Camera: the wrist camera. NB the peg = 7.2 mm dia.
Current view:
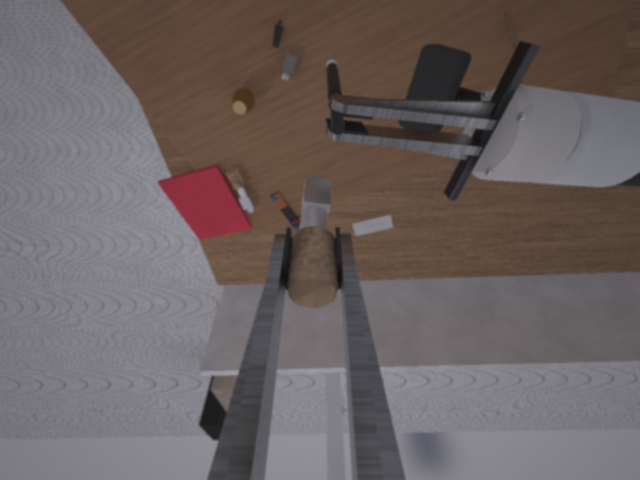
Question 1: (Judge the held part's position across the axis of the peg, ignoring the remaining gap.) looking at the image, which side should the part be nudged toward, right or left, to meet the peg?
right
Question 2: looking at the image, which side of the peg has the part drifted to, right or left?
left
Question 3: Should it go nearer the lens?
Yes
